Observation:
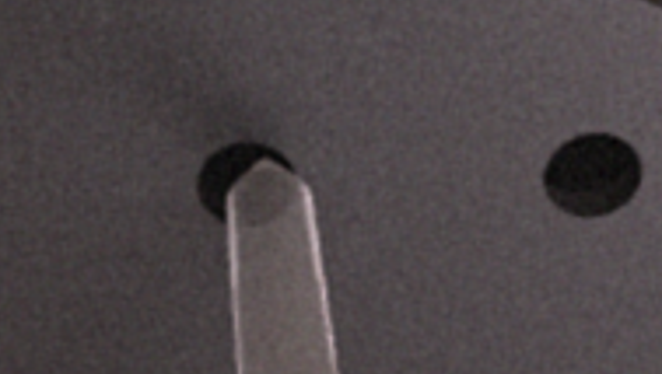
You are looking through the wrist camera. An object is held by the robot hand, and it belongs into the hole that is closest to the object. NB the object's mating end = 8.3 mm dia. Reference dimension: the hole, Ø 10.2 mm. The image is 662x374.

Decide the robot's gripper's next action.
Shift the object 2 mm left and 2 mm to the far side. Then push it straight in.
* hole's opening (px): (247, 185)
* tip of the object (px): (265, 168)
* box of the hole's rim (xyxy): [196, 141, 297, 227]
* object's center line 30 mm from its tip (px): (283, 336)
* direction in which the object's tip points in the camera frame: [-0.08, -0.41, 0.91]
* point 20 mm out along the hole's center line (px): (250, 299)
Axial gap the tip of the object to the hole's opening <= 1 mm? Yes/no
yes
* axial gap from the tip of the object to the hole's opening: 0 mm
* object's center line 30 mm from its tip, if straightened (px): (274, 347)
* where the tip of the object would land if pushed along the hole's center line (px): (265, 167)
